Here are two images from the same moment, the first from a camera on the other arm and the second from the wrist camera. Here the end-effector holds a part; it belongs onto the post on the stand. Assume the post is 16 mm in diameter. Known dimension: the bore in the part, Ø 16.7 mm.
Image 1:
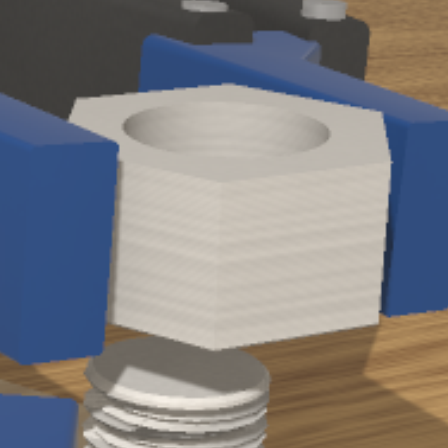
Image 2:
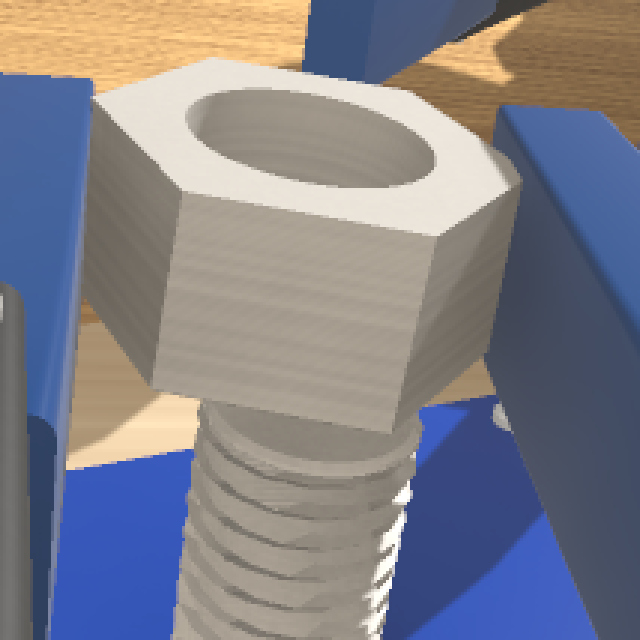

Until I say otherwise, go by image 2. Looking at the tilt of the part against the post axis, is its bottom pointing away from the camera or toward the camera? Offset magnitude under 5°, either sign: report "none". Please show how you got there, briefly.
If it were straight, the part would be seen about 61° from end-on
It's seen about 62° from end-on
Its rear end leans 62 - 61 = 1° away from the camera, so its bottom points toward the camera
=> none
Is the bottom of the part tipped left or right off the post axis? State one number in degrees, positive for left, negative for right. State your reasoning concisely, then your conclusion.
Bottom at (274, 315)
10 mm back along its center line: (300, 184)
If it were straight, that would be at (293, 184)
The difference has a component of 6.8 px right
At about 15.03 px/mm, that's 6.8 / 15.03 = 0.5 mm
Its rear end leans asin(0.5 / 10) = 3° that way, so its bottom points left
=> 3
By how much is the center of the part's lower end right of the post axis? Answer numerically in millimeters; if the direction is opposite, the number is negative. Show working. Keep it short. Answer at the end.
Bottom at (274, 315), post at (312, 400)
Gap along the axis ≈ 6.5 mm
Pushed straight on, it lands at (263, 395)
Its miss has a component of 49.2 px left
Scale that way ≈ 14.23 px/mm
Offset = 49.2 / 14.23 = 3.5 mm
=> -3.5
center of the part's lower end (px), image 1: (219, 287)
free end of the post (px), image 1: (178, 365)
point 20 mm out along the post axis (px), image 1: (195, 132)
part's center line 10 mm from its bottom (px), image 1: (224, 171)
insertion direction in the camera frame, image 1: [-0.06, 0.93, 0.36]
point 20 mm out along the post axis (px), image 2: (352, 141)
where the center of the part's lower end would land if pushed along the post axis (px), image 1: (213, 360)
